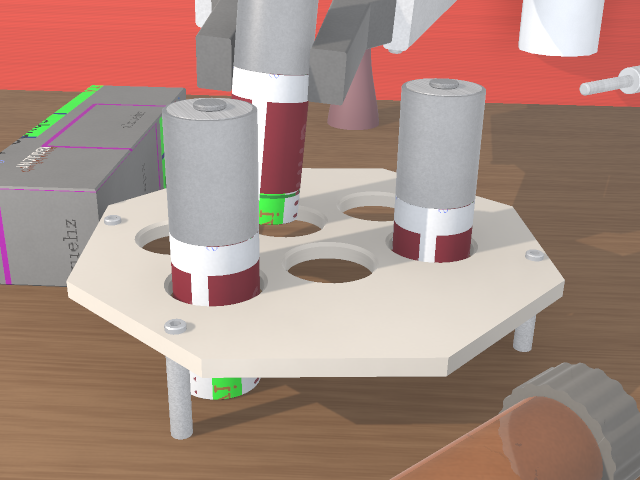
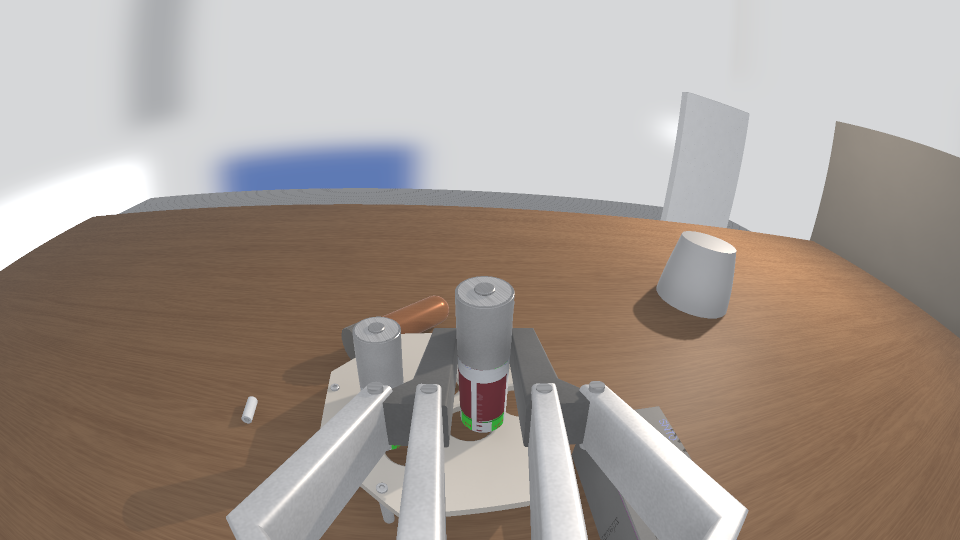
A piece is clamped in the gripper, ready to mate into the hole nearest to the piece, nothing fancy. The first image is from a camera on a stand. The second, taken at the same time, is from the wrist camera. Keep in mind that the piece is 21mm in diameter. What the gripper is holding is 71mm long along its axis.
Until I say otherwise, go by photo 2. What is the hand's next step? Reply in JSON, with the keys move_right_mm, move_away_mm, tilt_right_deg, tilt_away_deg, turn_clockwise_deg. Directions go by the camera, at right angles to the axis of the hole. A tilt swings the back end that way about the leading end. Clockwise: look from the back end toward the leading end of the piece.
{"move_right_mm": -6.3, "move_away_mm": -2.7, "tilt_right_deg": 4, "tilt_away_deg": 6, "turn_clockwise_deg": 0}

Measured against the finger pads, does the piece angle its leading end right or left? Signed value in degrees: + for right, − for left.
0
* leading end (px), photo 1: (260, 214)
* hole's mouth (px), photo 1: (284, 220)
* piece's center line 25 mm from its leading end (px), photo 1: (267, 127)
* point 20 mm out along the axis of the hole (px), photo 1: (284, 153)
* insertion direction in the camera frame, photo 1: [-0.02, 0.92, 0.40]
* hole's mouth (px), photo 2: (468, 421)
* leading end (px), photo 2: (482, 415)
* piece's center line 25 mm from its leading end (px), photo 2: (483, 379)
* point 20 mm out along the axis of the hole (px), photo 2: (471, 390)
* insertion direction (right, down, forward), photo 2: [-0.07, 0.90, 0.43]
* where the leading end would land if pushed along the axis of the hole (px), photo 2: (482, 418)
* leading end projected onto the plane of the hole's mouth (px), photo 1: (260, 221)

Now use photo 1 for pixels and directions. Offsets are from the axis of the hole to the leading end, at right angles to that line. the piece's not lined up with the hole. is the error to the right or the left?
to the left

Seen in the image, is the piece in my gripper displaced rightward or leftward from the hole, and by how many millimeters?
Leftward, 7 mm
